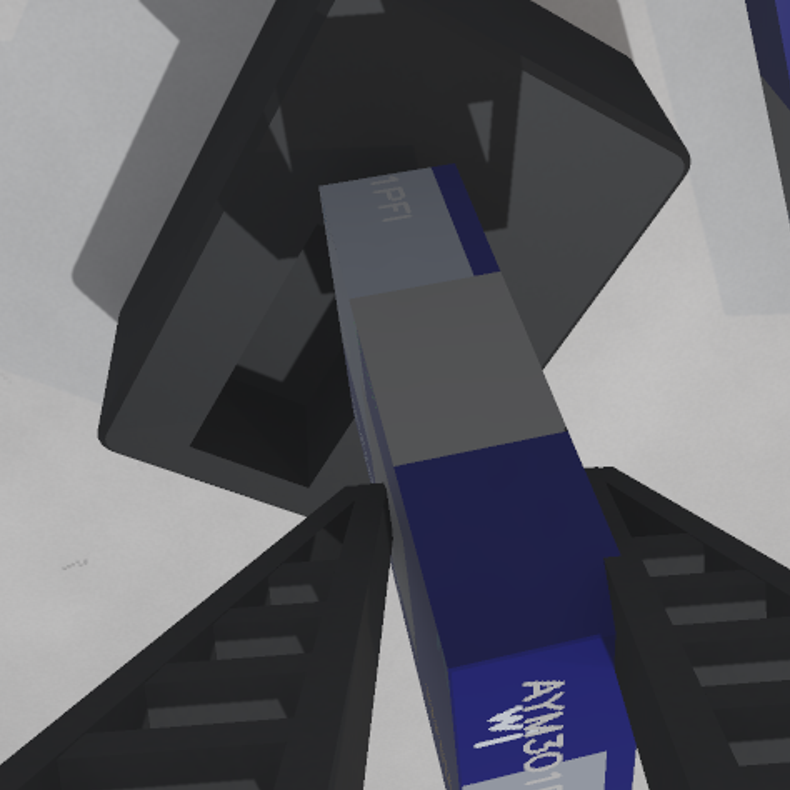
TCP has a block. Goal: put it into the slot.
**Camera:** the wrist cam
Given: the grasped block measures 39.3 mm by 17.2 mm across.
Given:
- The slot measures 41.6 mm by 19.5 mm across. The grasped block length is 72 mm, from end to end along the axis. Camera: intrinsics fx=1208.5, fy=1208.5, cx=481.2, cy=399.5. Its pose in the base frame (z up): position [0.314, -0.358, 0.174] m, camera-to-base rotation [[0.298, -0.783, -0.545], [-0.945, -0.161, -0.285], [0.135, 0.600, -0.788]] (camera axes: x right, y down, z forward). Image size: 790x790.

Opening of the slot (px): (312, 366)
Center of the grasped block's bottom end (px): (400, 296)
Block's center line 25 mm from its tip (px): (439, 422)
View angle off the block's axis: 39°
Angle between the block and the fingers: 33°
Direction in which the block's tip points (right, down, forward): [-0.24, -0.67, 0.70]
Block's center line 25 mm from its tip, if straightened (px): (417, 408)
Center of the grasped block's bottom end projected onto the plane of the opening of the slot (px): (398, 284)

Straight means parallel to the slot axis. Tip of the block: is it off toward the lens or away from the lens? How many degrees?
Toward the lens, 6°

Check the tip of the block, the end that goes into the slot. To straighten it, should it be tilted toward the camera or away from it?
Away from it

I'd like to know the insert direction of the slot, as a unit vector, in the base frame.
[0.00, 0.00, -1.00]

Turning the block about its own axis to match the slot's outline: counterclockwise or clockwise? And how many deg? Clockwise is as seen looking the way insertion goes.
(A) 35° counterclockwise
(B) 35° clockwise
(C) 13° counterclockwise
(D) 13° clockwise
B

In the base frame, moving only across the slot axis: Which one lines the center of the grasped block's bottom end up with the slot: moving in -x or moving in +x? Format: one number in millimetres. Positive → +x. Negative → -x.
-15.9

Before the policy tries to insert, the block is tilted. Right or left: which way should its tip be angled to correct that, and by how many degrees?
Right, 6 degrees

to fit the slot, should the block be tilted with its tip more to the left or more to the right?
right

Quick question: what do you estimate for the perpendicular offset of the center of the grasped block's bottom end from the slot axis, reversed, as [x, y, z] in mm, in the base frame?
[-15.9, 8.4, 0.0]

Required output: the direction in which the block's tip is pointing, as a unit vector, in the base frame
[0.07, 0.13, -0.99]

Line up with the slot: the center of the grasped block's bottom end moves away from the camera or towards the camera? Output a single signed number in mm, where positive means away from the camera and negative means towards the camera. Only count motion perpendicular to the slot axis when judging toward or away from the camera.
+12.4

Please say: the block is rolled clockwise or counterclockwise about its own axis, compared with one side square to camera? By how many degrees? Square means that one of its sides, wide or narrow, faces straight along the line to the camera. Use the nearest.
9° clockwise
